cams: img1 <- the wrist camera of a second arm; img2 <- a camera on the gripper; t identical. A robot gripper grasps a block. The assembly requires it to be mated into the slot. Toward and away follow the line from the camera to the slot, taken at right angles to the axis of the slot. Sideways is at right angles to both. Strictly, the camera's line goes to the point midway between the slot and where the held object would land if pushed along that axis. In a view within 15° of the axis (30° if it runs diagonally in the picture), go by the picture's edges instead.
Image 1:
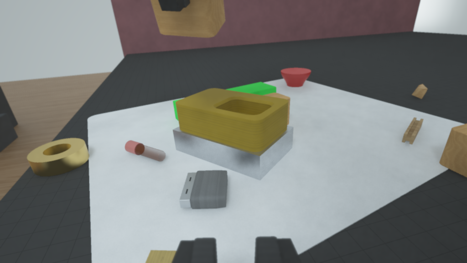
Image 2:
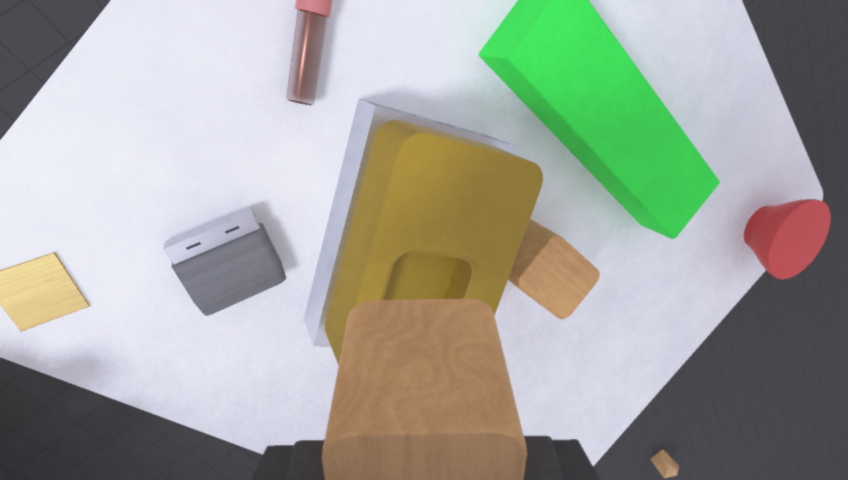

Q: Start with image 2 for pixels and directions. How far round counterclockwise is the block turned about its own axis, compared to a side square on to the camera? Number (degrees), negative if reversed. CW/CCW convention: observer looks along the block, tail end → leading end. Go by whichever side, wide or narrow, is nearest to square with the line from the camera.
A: -1

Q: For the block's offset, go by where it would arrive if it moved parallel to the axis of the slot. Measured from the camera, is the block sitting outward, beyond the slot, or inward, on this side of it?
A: Inward

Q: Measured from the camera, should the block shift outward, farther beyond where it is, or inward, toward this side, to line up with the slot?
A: Outward

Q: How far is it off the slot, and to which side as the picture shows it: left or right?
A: 10.0 mm to the left

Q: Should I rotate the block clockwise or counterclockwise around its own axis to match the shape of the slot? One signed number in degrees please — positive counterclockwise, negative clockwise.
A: -19
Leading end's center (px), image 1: [193, 26]
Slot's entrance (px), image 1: [243, 104]
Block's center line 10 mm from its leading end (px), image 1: [190, 10]
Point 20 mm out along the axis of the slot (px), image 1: [242, 80]
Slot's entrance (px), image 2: [424, 311]
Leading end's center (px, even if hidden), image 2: [421, 376]
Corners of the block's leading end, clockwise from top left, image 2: [347, 301], [493, 298], [483, 438], [360, 441]
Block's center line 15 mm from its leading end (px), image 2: [423, 436]
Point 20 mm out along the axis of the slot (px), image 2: [448, 342]
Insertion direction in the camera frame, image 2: [-0.38, -0.36, 0.85]
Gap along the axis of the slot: 61.1 mm
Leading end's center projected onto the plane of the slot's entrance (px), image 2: [347, 257]
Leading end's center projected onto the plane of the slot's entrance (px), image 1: [202, 113]

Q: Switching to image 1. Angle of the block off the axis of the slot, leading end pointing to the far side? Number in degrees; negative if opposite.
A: +21

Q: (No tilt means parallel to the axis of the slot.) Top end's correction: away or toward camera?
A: away
